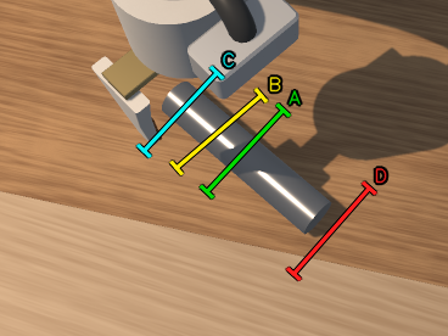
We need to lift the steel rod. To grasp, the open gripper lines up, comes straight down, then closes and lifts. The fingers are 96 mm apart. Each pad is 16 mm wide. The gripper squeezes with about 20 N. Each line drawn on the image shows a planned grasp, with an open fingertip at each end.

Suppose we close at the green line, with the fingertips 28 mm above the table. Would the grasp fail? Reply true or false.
true
